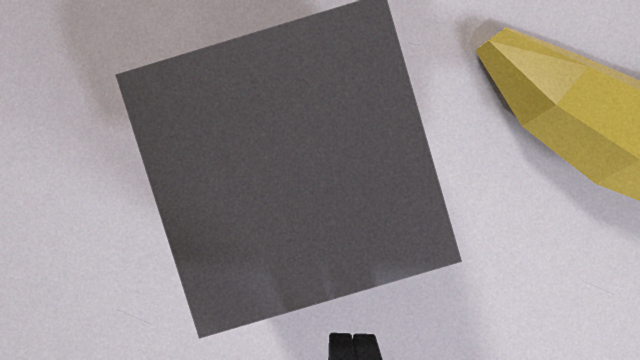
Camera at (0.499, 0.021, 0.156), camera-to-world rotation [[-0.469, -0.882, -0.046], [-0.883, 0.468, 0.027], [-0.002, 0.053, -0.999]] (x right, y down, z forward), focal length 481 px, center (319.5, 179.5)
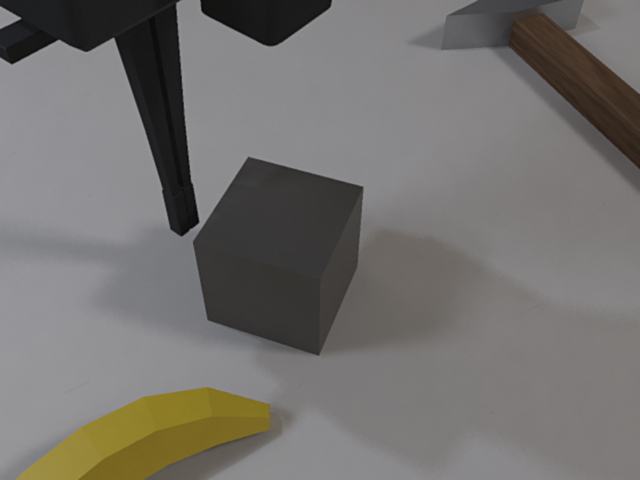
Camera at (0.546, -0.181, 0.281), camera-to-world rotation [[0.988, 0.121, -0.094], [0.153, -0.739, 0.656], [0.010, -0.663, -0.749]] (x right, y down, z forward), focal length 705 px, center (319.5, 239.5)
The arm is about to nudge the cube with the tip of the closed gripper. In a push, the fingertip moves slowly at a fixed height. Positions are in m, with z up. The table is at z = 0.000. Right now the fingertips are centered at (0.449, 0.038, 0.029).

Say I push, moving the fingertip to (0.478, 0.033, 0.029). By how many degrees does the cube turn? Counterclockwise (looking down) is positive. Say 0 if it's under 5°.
0

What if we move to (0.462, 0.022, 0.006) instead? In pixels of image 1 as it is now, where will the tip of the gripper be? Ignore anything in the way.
(373, 257)

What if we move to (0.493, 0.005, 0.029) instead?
(385, 146)
